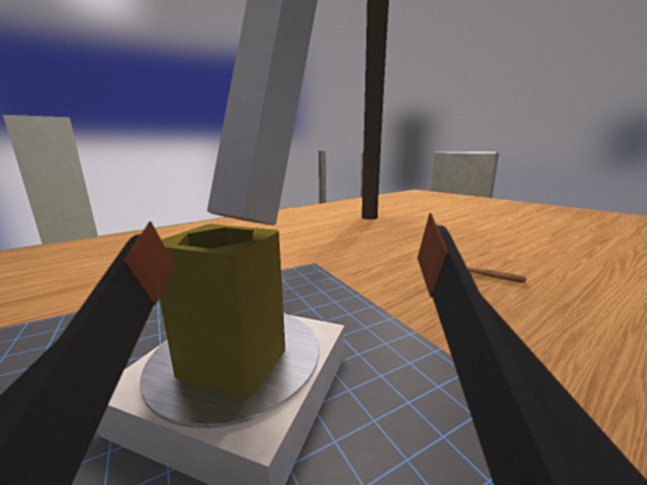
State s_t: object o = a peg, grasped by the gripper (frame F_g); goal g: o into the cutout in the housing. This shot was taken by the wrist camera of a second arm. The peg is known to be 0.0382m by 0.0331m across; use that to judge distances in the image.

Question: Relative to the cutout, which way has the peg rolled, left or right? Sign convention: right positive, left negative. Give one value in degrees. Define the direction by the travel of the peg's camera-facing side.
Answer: +2
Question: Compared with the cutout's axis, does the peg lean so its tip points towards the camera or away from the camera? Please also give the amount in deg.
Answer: Towards, 15°
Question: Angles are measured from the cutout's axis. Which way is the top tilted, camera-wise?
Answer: Away from the camera.
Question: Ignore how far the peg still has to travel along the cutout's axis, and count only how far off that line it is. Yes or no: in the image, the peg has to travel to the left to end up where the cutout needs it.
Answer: Yes
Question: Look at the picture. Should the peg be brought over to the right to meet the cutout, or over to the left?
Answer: left
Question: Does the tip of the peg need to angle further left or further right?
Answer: Further right
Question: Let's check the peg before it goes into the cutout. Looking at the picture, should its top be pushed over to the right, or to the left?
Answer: Left
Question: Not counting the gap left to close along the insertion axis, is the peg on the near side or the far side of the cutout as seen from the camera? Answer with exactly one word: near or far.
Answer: near
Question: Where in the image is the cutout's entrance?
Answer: [218, 236]
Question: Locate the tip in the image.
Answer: [242, 219]
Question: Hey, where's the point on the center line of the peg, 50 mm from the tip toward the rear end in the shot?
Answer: [260, 124]
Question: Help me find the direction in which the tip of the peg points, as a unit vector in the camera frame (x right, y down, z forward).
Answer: [-0.18, 0.98, -0.02]
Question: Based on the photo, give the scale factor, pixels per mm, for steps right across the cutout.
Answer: 1.9
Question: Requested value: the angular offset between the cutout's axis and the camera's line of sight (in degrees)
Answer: 75°
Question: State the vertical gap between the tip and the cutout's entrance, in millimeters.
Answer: 12.0 mm
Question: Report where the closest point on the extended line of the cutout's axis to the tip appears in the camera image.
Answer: [215, 215]
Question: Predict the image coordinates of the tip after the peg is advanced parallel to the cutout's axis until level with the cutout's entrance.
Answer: [244, 241]
